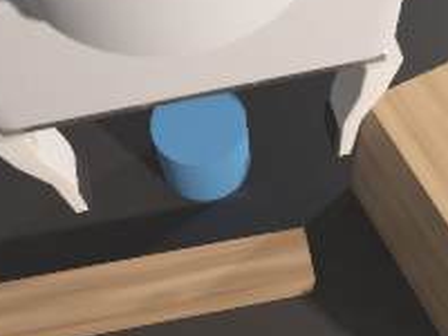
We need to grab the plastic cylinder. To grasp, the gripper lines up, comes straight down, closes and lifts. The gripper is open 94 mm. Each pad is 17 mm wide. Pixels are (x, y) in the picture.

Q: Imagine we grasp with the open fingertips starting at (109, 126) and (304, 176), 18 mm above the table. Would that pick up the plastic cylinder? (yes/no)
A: yes
